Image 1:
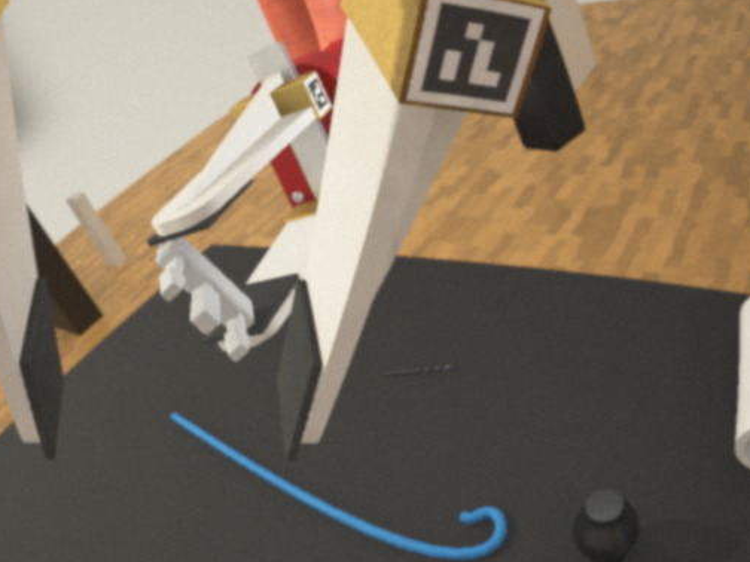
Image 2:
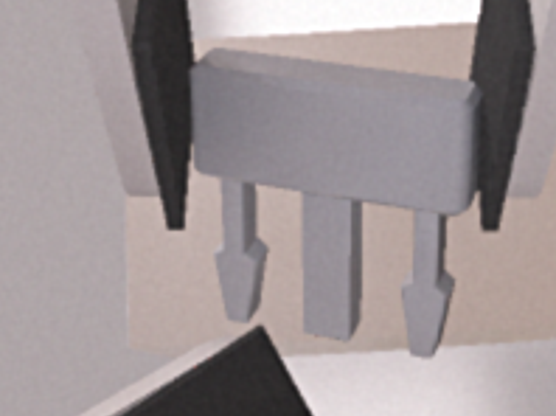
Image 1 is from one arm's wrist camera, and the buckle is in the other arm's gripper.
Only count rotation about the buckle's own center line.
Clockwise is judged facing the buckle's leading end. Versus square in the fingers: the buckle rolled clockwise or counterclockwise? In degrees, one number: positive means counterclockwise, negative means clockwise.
18
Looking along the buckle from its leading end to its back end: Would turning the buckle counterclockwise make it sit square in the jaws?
No
